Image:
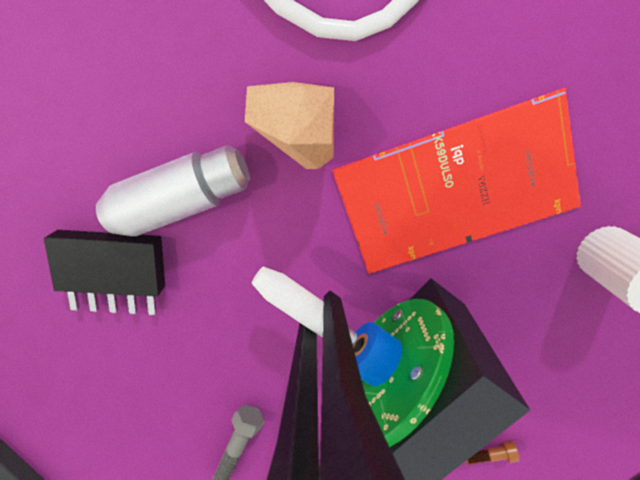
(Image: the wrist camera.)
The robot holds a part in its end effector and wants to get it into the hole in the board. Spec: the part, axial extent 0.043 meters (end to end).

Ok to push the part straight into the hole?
Yes. It's lined up and straight, so guide it straight in.
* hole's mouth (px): [359, 345]
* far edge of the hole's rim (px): [356, 342]
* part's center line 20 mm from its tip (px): [310, 311]
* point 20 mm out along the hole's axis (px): [316, 315]
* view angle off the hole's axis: 64 deg
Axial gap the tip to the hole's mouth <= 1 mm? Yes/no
no
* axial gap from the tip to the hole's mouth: 2.6 mm
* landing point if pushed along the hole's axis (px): [359, 344]
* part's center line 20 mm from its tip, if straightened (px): [310, 311]
